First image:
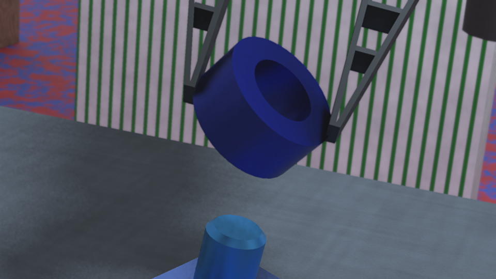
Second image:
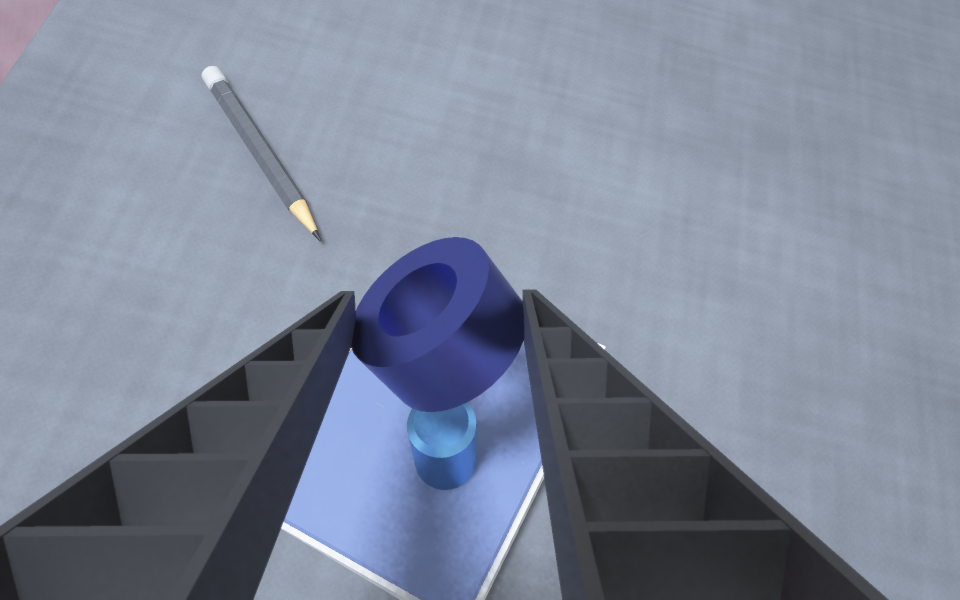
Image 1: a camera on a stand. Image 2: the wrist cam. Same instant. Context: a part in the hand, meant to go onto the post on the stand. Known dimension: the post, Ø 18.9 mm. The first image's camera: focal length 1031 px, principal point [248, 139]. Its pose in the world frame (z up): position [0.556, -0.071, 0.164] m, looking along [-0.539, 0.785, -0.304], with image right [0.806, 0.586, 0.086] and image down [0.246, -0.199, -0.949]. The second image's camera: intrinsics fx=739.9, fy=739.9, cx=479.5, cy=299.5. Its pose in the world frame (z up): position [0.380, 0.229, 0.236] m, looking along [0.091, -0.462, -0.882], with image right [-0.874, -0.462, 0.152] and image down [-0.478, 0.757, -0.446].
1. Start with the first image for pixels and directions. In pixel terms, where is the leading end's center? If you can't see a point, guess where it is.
[242, 124]
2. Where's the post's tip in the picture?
[237, 227]
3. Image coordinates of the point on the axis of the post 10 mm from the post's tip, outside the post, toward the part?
[244, 198]
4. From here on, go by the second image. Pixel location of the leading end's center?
[458, 345]
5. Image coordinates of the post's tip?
[441, 421]
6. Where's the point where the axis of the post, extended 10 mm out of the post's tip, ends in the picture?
[439, 406]
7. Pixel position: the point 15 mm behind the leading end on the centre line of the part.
[423, 306]
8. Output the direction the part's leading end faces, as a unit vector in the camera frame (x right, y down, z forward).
[0.50, 0.63, 0.60]
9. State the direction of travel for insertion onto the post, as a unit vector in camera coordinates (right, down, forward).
[0.00, 0.52, 0.85]
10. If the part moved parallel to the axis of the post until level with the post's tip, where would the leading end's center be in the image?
[462, 405]
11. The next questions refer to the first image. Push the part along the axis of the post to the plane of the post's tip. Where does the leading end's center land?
[217, 228]
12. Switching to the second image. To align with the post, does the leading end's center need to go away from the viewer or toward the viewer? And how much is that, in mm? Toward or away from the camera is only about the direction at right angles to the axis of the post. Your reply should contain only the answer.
Toward, 4 mm
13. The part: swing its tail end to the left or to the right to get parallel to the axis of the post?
Right
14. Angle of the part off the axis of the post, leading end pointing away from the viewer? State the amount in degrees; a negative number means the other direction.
-18
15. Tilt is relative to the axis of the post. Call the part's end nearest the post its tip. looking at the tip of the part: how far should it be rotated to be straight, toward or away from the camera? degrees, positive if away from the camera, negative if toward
+18°
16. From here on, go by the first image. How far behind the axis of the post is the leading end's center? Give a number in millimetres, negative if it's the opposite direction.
-4
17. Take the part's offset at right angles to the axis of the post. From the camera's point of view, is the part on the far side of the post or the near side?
The near side
